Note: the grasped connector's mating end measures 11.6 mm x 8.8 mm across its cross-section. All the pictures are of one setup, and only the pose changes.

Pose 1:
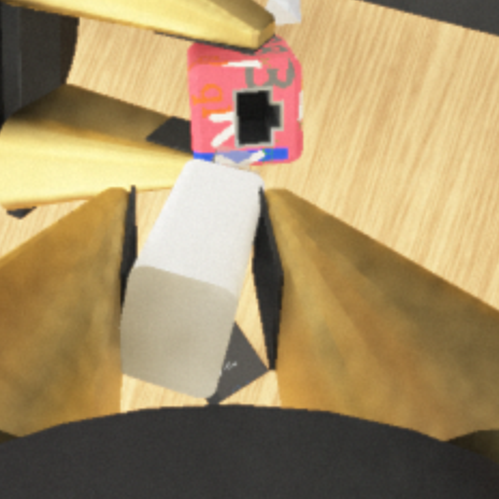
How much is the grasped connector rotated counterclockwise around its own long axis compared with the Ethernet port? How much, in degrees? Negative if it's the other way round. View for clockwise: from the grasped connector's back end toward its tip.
-14.6
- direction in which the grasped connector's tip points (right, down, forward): [0.26, -0.39, 0.88]

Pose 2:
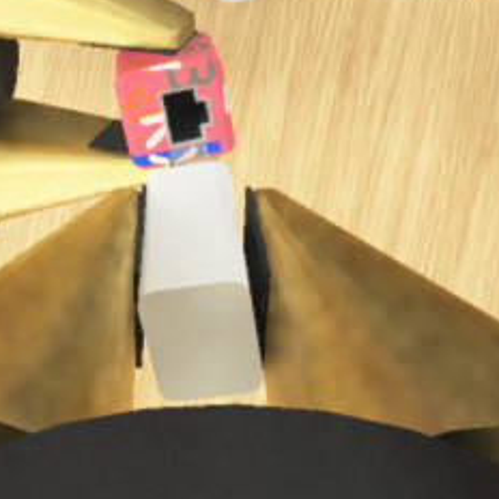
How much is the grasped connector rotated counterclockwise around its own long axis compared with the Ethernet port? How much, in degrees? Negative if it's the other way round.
-0.9
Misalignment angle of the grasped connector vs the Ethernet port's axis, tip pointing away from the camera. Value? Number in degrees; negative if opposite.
-0.2
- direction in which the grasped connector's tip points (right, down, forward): [0.04, -0.43, 0.90]

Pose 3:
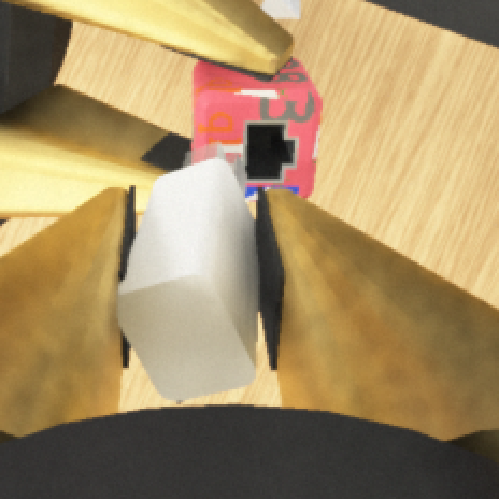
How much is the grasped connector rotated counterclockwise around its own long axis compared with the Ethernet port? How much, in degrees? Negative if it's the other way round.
+24.6
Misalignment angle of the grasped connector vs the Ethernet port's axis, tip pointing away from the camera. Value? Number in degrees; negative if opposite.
+2.2
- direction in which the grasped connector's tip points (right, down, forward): [0.17, -0.42, 0.89]

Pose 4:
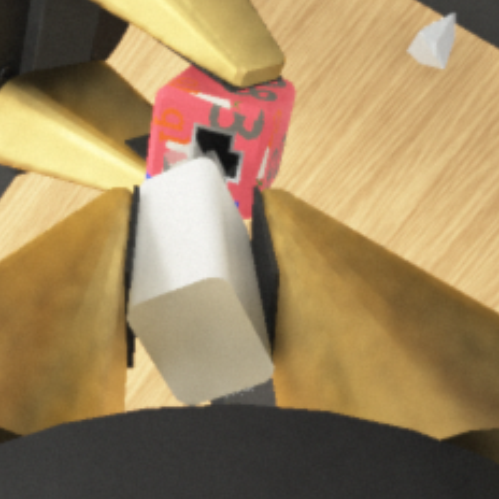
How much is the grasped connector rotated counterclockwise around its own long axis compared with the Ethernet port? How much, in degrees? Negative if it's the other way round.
+32.6
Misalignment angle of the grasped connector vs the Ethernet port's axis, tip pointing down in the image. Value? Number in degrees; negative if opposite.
-2.3
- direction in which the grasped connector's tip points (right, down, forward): [0.04, -0.43, 0.90]
